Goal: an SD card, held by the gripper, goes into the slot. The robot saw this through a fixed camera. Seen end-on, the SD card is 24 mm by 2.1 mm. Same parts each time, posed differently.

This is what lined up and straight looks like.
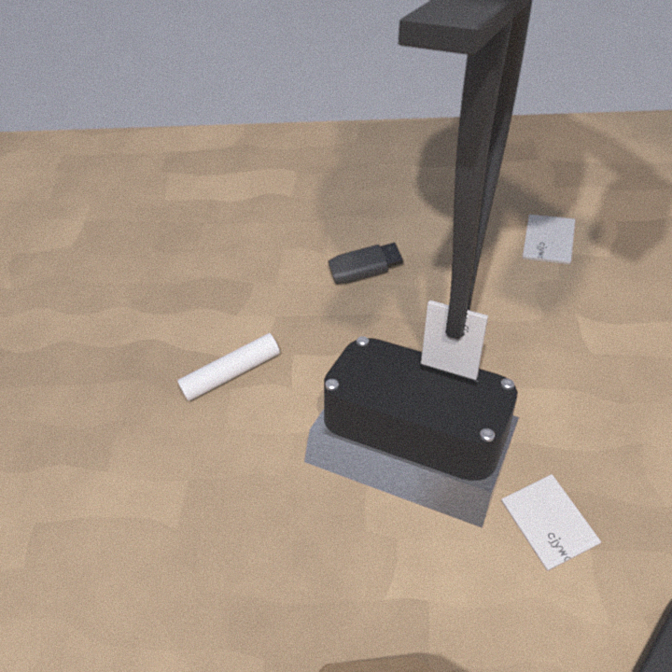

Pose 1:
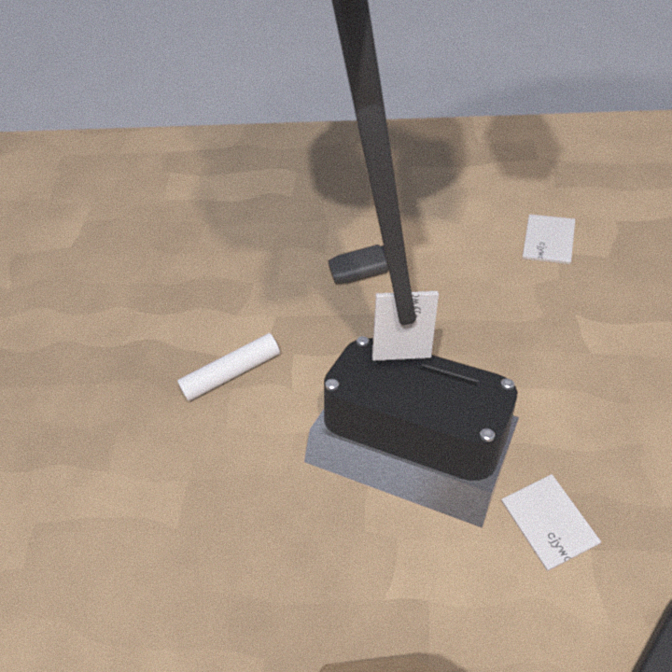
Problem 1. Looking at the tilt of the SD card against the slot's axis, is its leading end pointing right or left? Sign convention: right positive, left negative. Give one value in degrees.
0
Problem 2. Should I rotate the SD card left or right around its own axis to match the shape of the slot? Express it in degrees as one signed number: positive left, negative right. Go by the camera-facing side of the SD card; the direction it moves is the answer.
30
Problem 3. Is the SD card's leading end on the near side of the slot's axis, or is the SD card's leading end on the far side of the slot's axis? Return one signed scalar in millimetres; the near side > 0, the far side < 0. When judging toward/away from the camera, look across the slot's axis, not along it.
6
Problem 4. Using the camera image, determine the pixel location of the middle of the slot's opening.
(448,374)

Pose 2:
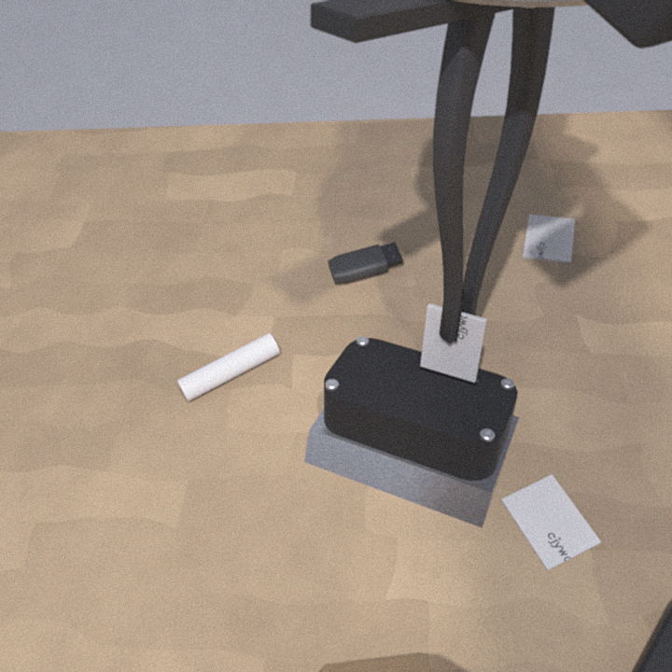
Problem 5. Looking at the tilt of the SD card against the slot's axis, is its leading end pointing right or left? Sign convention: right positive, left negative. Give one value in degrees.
0
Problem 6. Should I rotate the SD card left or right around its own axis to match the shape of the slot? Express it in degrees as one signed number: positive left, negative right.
0
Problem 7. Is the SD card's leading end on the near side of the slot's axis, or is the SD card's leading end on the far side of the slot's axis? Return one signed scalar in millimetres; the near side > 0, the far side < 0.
0
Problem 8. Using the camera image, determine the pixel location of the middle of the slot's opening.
(448,374)

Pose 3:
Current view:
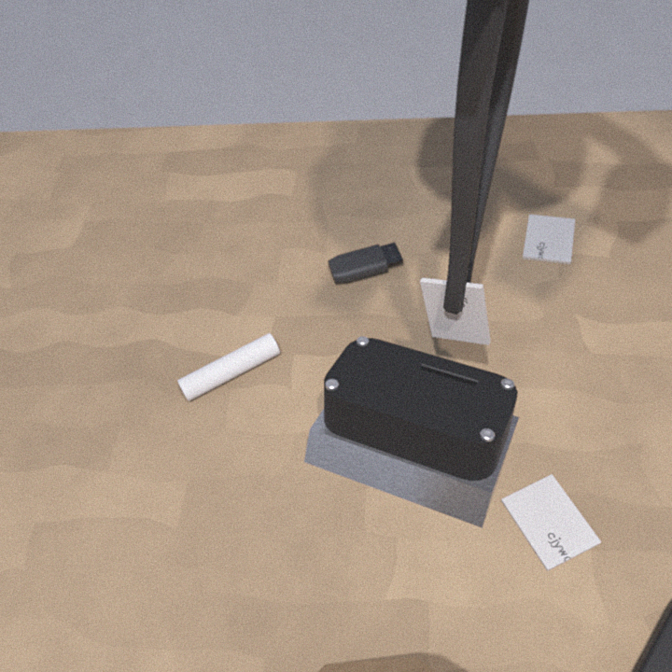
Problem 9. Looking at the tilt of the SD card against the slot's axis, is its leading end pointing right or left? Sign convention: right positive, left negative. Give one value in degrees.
13
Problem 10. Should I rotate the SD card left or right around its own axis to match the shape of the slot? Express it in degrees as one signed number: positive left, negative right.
0
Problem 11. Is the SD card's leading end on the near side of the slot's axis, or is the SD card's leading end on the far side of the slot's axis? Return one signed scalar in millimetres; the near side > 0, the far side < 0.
-1
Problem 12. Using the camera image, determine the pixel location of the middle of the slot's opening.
(448,374)
